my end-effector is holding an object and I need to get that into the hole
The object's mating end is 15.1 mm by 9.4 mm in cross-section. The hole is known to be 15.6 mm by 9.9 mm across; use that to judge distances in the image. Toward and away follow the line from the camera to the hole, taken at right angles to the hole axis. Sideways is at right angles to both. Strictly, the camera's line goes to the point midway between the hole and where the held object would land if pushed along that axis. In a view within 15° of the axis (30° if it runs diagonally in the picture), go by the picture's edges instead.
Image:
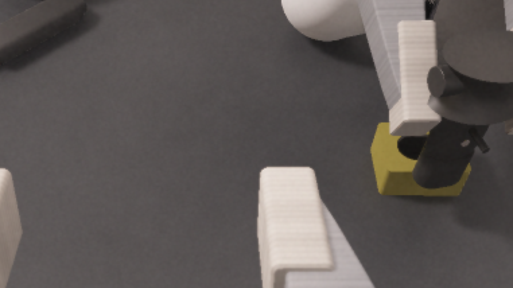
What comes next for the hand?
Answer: Swing the object's rear end 2° left and 3° to the near side, pivoting on its leading end. Twist it 16° clockwise, as seen from its rear end. Move the object 7 mm left and 12 mm to the far side. Then push it straight in.
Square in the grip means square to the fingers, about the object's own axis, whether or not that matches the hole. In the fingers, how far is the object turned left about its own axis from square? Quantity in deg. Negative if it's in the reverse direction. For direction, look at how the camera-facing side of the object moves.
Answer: -16
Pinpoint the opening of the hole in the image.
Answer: [423, 146]
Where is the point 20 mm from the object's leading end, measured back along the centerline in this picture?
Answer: [459, 129]
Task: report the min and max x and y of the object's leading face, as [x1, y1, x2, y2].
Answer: [412, 163, 458, 189]
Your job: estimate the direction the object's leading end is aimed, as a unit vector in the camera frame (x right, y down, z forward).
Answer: [-0.09, 0.63, 0.77]
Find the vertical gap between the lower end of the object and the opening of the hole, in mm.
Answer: 2
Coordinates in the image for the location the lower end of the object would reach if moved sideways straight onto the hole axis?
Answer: [425, 142]
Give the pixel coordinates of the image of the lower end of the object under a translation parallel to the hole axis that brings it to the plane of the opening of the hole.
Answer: [433, 180]
